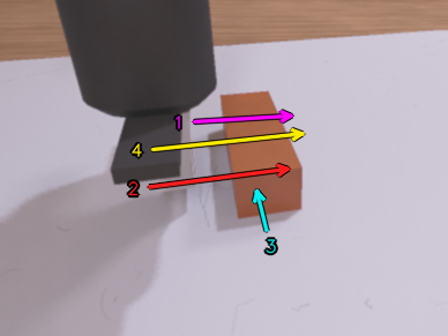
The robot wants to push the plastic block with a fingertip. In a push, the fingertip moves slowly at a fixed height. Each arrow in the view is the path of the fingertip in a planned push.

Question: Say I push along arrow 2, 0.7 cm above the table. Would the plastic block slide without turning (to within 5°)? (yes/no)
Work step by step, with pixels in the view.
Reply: The push goes from (149, 186) to (287, 168).
In the view, it goes mostly right.
The center of mass is at (255, 144). Projected to the push's height, it's at (256, 152).
The push's line passes below the center of mass.
Pushing right, below the center of mass, turns it counterclockwise.
Answer: no
